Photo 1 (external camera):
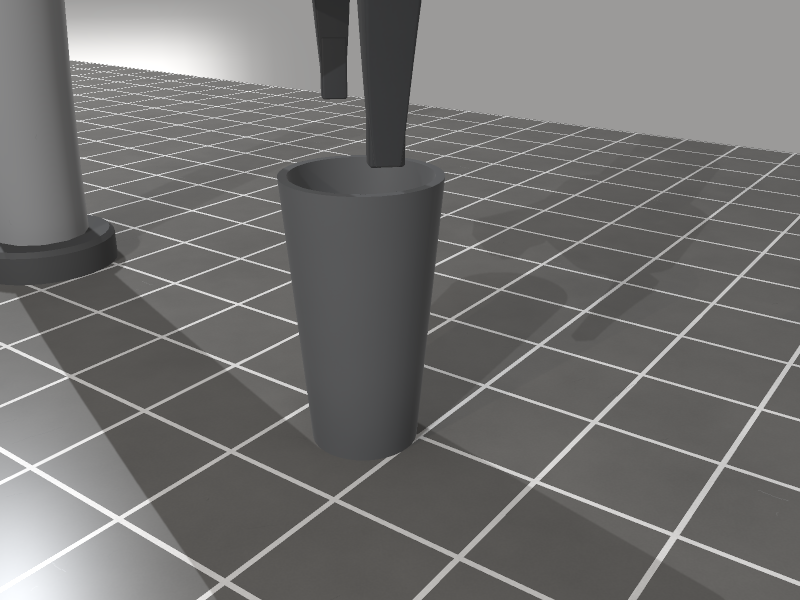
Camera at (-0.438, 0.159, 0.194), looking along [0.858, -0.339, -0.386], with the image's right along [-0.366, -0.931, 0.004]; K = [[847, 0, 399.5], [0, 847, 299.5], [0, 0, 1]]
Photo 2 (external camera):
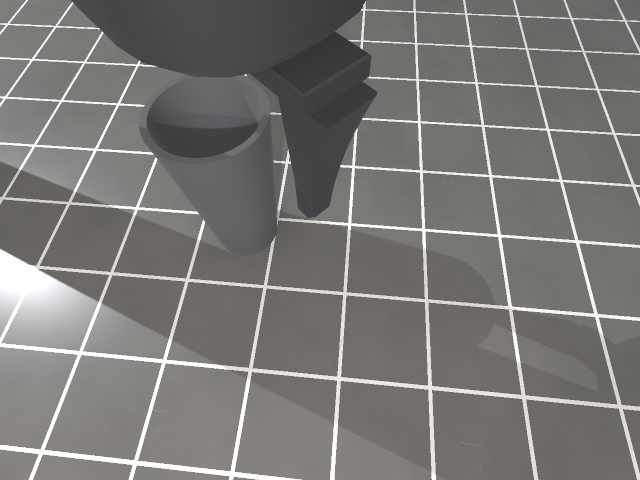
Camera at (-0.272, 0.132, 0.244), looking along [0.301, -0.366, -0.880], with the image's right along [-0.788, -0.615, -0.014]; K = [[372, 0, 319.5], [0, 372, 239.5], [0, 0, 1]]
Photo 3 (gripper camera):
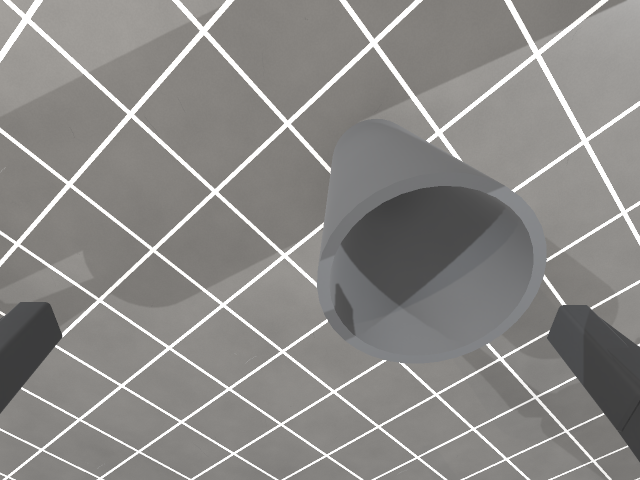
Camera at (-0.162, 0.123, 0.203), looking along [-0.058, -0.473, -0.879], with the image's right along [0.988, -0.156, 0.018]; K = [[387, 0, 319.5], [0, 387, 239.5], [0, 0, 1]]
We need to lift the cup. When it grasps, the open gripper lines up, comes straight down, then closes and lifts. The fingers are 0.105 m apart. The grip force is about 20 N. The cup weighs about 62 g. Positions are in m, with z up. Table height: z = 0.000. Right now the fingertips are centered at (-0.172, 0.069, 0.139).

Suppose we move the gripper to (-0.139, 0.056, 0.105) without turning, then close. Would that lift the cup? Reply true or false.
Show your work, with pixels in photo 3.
Open fingertips: (249, 266) and (595, 269)
Their height above the table: 0.105 m
Way in: clear.
The fingers overlap it by 0.008 m from their tips.
Width at the pads: 0.063 m
Once gripped, the pads press on it head-on.
Weight: about 62 g
Center of mass: (392, 201), 0.004 m horizontally from the middle of where it's gripped
The pads can hold that.
Answer: true
